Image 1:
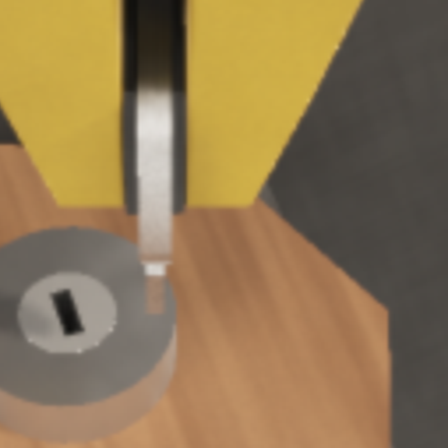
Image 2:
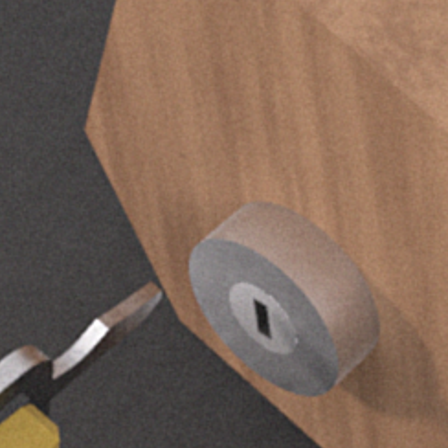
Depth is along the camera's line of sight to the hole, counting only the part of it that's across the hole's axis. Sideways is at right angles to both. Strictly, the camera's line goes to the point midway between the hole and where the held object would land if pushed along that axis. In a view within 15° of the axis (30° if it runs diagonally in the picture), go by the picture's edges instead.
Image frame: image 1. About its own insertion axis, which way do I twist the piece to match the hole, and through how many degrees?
Counterclockwise, through 18 degrees.
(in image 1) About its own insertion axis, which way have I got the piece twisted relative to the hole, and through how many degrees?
Clockwise, through 18 degrees.
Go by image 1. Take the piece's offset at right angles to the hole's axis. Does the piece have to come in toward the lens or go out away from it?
out
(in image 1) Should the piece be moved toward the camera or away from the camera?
away from the camera
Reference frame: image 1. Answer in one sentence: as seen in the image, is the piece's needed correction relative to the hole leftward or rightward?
Its needed correction is leftward.
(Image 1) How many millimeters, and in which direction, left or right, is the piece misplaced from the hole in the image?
11 mm, right
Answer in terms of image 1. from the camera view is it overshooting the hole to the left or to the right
to the right
